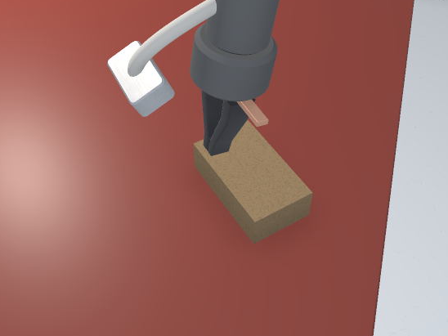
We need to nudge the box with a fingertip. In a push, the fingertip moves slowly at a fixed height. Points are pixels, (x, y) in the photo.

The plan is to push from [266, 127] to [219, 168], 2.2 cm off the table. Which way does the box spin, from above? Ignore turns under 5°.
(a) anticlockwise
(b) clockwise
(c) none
a
